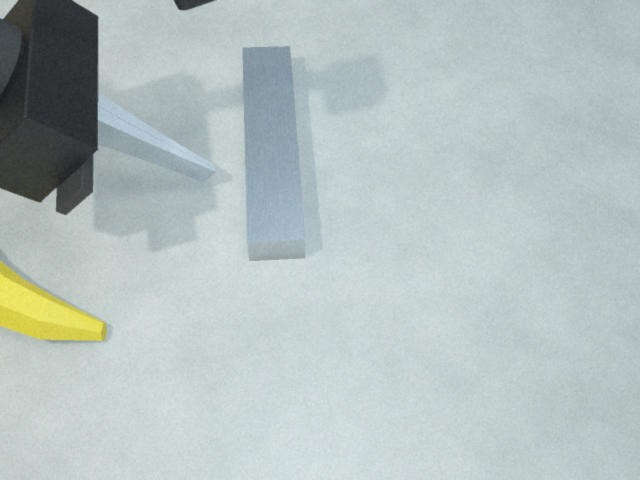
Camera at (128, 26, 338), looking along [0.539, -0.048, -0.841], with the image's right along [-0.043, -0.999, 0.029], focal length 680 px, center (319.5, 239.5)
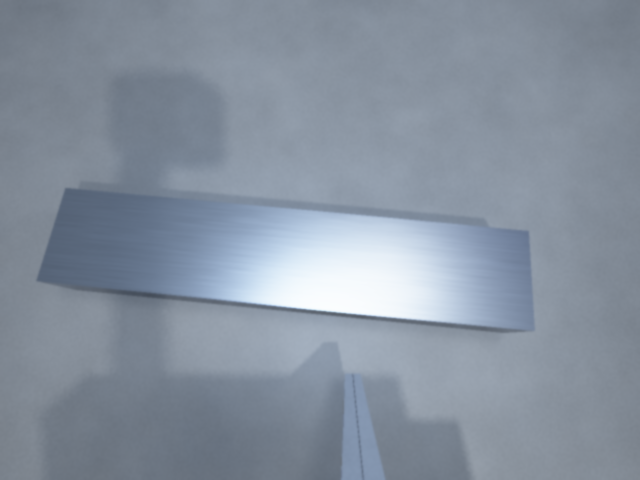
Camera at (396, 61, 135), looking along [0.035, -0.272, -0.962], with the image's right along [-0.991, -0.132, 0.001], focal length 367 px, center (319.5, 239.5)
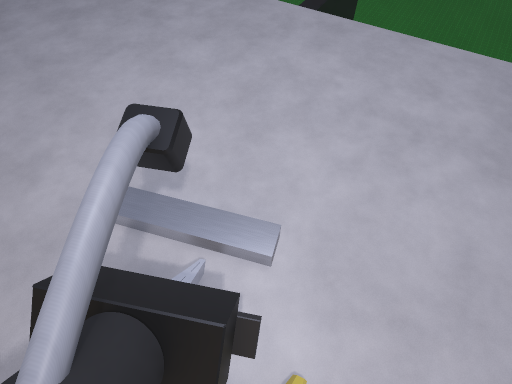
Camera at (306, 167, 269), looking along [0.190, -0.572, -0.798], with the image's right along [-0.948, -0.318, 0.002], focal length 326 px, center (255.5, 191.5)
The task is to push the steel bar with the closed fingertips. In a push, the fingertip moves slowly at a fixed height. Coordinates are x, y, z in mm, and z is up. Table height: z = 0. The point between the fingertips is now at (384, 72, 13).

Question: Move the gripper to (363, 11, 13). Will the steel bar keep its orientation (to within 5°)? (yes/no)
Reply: no
